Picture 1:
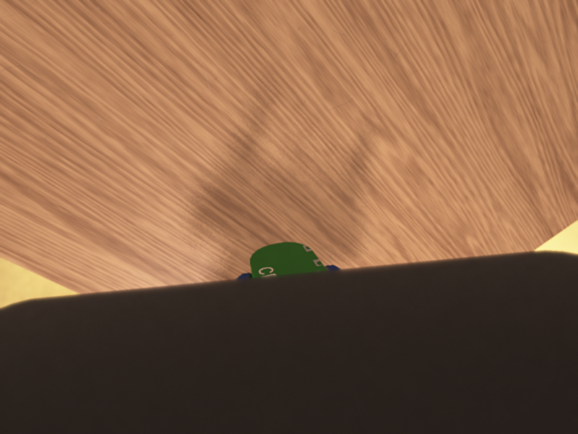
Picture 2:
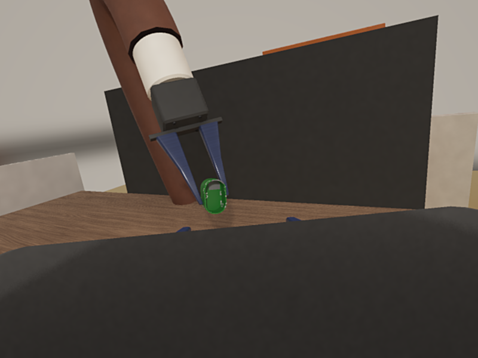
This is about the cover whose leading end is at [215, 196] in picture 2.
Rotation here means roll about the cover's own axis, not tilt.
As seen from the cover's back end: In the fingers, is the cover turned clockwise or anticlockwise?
Anticlockwise

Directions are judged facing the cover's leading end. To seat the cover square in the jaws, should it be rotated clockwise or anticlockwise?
Anticlockwise
